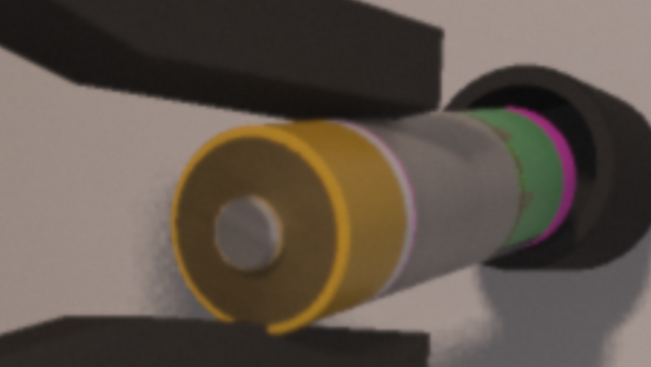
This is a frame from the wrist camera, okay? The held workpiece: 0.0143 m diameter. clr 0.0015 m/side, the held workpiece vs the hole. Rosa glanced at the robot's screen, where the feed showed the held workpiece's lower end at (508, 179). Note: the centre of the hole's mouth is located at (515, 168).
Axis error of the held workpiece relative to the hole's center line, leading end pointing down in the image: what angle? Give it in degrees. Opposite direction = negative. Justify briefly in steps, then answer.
Leading end at (508, 179)
50 mm back along its center line: (253, 232)
If it were straight, that would be at (249, 130)
The difference has a component of 98.6 px down in the image
At about 14.95 px/mm, that's 98.6 / 14.95 = 6.6 mm
Its tail end leans asin(6.6 / 50) = 8° that way, so its leading end points up in the image
So: -8
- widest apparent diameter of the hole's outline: 169 px
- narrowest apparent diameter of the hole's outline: 155 px
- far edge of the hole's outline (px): (440, 153)
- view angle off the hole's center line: 20°
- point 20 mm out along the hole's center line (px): (439, 152)
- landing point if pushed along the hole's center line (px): (515, 180)
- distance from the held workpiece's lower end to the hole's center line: 1.3 mm
